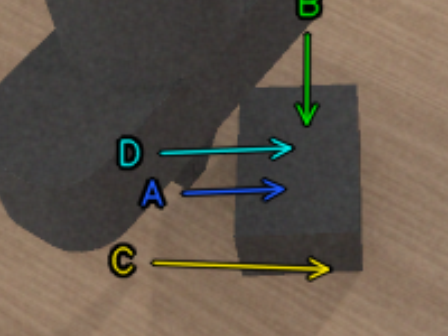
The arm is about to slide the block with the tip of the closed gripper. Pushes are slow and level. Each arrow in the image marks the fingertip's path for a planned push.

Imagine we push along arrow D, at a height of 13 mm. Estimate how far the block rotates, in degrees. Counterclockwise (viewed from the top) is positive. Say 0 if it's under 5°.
-32
